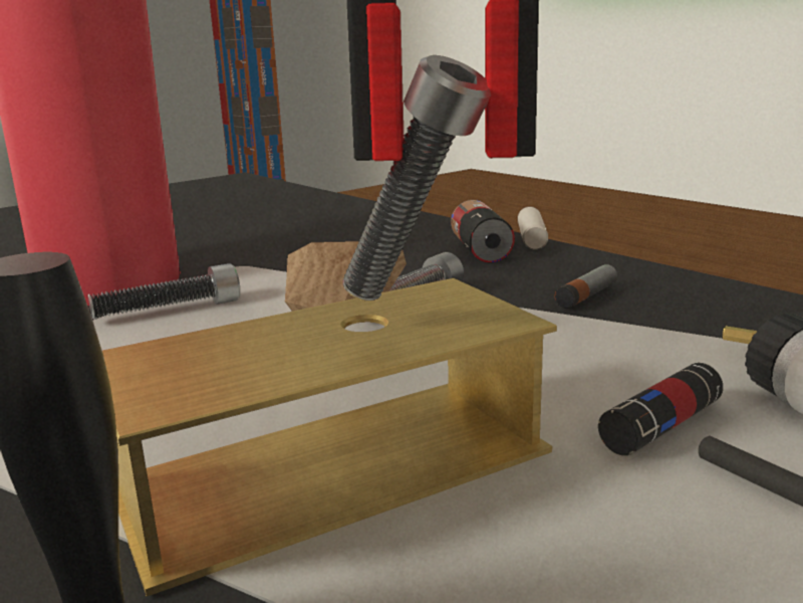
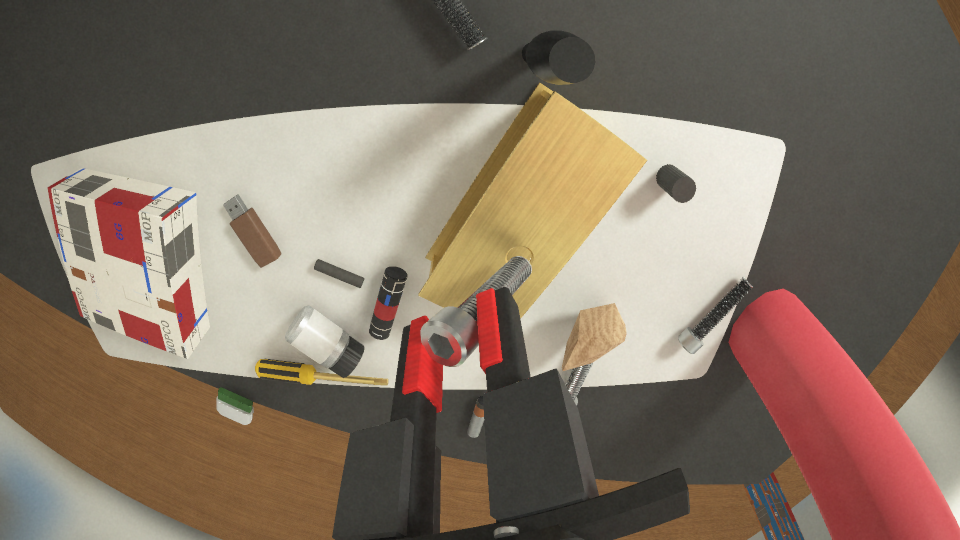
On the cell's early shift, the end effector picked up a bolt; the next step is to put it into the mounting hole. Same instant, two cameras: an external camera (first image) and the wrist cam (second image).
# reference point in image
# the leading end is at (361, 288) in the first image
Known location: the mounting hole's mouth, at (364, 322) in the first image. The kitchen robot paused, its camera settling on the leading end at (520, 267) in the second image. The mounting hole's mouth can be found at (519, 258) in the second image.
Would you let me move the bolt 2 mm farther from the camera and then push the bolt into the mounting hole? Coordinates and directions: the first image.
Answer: Not yet. Swing the bolt's rear end 22 degrees left and 20 degrees farther from the camera, pivoting on its leading end. Then make that move, and guide it straight in.
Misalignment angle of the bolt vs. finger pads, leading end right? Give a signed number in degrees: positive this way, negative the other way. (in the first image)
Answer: -24
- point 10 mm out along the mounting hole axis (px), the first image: (362, 290)
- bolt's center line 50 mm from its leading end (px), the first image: (429, 137)
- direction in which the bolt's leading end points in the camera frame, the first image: [-0.37, 0.73, 0.57]
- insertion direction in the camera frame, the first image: [0.03, 0.94, 0.33]
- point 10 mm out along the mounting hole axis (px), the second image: (521, 269)
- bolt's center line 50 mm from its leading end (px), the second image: (466, 320)
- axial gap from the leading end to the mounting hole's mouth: 11 mm
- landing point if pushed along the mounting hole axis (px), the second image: (518, 255)
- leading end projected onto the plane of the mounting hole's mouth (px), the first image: (363, 325)
